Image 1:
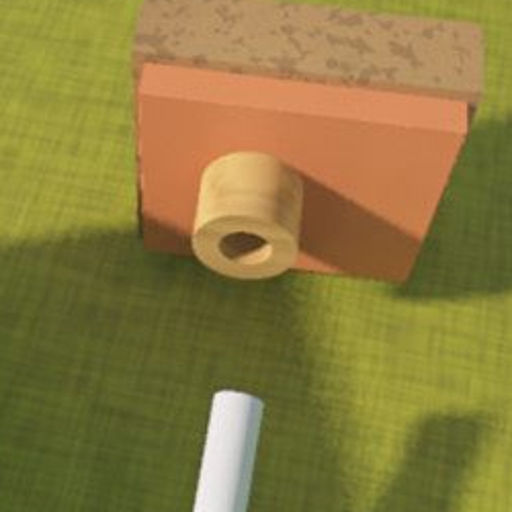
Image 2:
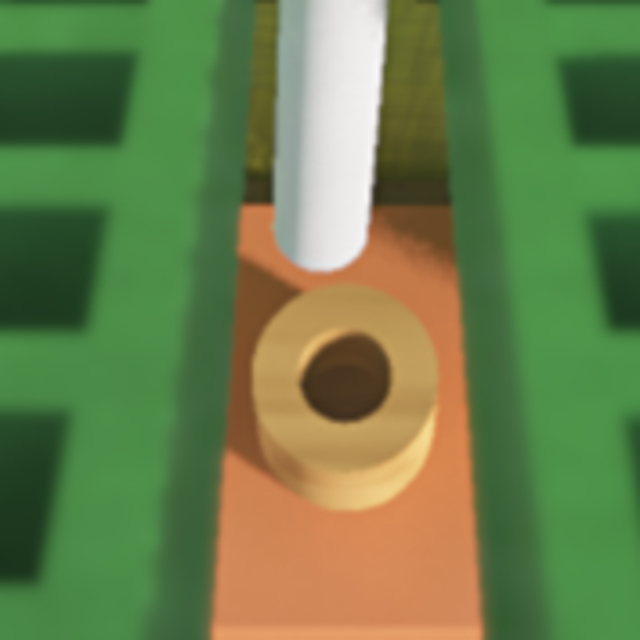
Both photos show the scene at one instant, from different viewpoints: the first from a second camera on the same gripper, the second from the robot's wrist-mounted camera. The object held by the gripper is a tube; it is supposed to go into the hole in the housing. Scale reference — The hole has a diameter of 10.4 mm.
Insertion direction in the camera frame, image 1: [0.12, -0.88, 0.46]

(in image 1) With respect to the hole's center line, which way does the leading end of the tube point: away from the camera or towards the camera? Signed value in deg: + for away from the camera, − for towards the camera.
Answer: -11

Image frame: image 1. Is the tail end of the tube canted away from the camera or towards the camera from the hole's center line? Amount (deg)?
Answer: 11° away

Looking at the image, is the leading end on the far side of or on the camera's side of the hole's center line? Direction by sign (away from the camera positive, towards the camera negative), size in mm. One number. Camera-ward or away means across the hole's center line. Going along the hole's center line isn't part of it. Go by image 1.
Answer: 4

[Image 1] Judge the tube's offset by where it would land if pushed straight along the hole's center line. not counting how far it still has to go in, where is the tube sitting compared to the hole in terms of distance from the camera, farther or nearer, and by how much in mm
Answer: farther, 4 mm

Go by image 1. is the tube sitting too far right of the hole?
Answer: yes
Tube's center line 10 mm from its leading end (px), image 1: (230, 453)

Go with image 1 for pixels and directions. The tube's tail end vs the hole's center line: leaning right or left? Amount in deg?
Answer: 3° left

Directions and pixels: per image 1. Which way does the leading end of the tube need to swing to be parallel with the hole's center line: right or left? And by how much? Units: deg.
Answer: 3° left
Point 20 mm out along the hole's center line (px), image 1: (233, 336)
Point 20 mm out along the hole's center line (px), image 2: (345, 310)
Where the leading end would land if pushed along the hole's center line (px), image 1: (255, 261)
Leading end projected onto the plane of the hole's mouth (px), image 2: (323, 338)
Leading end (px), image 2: (319, 229)
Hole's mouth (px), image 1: (244, 248)
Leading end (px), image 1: (239, 400)
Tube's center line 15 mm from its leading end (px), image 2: (325, 134)
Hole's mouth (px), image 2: (345, 375)

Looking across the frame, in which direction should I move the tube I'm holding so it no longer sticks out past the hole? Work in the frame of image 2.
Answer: To the right.

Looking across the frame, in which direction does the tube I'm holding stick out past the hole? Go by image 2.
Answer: To the left.
